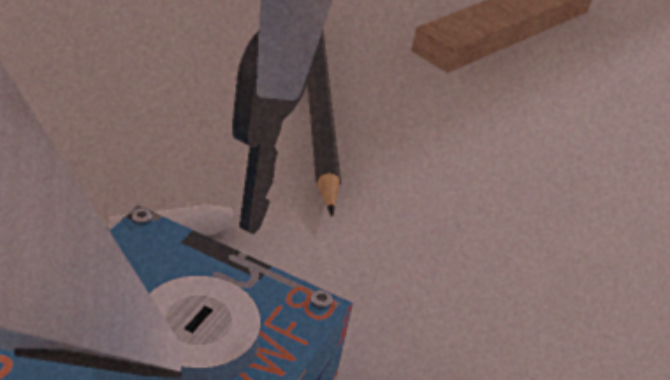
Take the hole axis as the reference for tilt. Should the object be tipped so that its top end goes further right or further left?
left

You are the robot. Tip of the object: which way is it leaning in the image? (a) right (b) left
b

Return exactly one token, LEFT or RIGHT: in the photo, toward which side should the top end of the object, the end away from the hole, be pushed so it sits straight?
LEFT

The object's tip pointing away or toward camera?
away

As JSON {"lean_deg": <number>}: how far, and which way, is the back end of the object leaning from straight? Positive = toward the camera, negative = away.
{"lean_deg": 5}

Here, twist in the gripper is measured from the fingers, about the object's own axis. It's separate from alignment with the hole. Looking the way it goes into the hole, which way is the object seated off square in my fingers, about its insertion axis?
Clockwise

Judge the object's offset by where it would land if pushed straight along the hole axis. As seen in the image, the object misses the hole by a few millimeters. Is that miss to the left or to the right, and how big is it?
To the right, 10.0 mm

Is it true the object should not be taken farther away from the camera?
Yes

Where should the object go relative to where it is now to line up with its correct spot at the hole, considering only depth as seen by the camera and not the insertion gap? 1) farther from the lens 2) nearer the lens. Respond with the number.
2

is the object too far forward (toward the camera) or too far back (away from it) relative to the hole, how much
too far back, 6.8 mm
